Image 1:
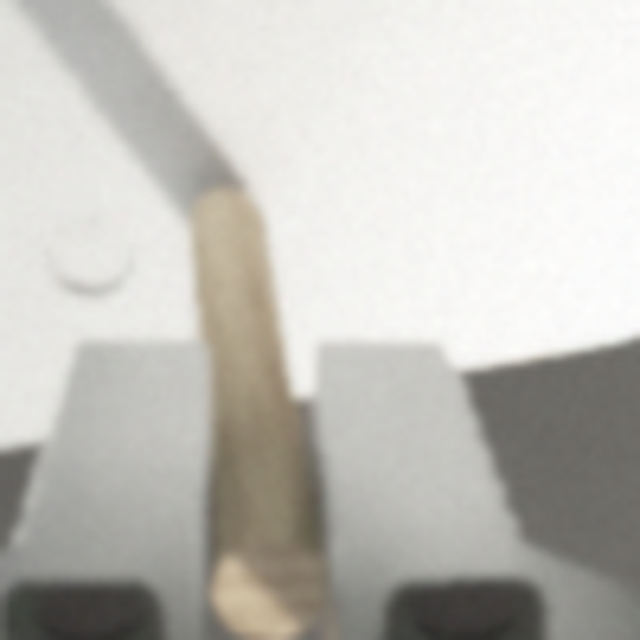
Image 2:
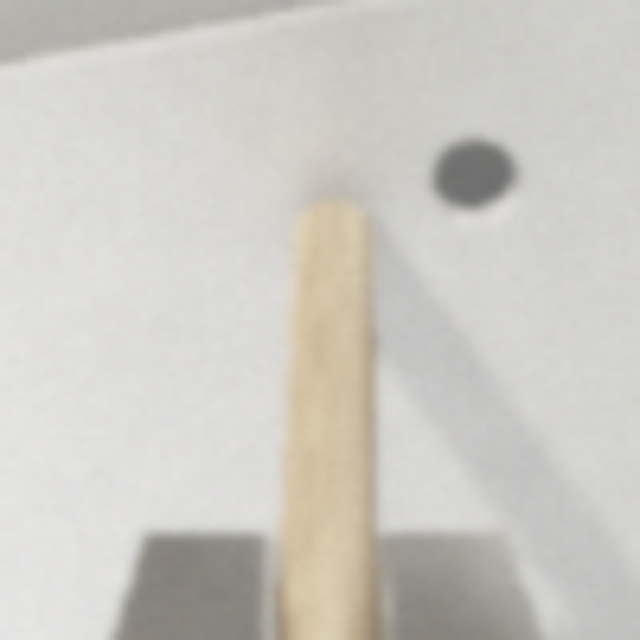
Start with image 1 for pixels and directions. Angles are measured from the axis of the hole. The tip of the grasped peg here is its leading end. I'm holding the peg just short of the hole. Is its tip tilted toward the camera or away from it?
Away from the camera.
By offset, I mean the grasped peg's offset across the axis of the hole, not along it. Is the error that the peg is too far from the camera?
No
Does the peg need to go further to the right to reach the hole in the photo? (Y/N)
N
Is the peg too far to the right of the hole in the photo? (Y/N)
Y
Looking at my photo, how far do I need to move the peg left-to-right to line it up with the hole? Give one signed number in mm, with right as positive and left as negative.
-9.4 mm
